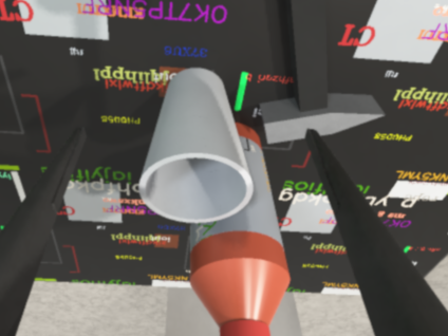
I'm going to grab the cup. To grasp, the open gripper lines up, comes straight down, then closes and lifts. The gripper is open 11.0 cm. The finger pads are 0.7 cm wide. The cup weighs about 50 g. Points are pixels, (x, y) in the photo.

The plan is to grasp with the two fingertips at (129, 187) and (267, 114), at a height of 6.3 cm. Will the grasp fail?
No.
